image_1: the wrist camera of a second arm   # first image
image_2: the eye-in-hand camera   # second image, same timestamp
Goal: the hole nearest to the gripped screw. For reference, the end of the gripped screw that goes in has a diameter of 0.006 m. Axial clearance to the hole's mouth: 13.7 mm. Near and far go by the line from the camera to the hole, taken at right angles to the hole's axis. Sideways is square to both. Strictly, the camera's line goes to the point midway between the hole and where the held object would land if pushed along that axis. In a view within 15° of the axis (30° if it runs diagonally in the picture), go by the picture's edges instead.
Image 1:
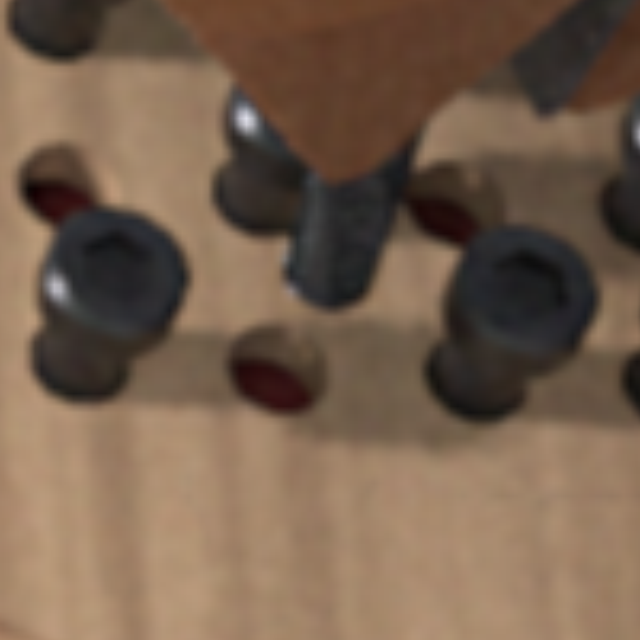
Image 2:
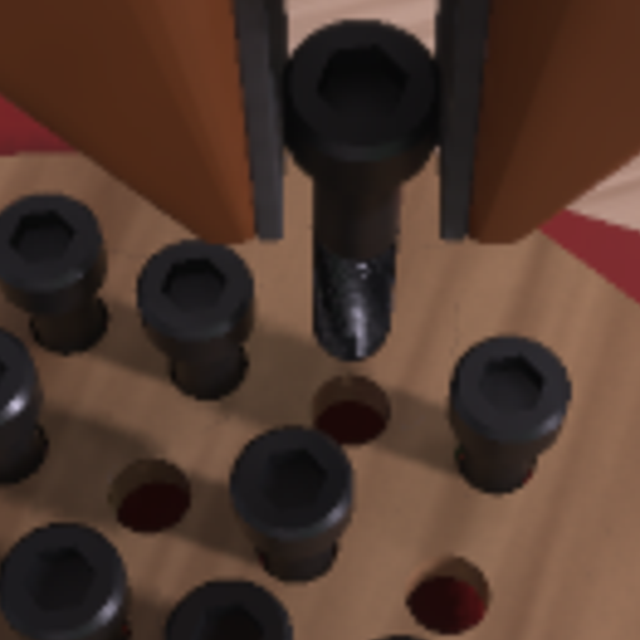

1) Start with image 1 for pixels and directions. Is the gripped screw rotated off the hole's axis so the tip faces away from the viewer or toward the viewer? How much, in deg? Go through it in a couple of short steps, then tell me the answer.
Tip at (327, 275)
10 mm back along its center line: (355, 187)
If it were straight, that would be at (364, 200)
The difference has a component of 7.7 px away from the viewer
At about 13.76 px/mm, that's 7.7 / 13.76 = 0.6 mm
Its rear end leans asin(0.6 / 10) = 3° that way, so its tip points toward the viewer
Answer: Toward, 3°
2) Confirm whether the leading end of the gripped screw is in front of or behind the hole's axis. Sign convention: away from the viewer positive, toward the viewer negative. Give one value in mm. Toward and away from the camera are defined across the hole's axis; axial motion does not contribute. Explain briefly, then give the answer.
Image 1: tip at (327, 275), hole at (277, 369)
Image 2: tip at (351, 328), hole at (350, 410)
Let g be the gap along the axis, d the offset away from image 1's camera, and s the offset to the right in image 1
s ≈ 0.2 mm
In image 1 it looks 6.7 mm out along the axis: 0.5 g + 0.86 d = 6.7
In image 2 it looks 6.3 mm out along the axis: 0.45 g - 0.61 d + 0.65 s = 6.3
Solving: g = 13.6 mm, d = -0.1 mm
Answer: -0.1
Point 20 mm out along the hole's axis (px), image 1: (349, 224)
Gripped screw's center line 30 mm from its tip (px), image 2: (360, 119)
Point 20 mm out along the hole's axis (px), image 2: (350, 288)
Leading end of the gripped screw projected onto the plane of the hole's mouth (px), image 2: (351, 407)
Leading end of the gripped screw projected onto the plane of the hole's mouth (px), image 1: (278, 373)
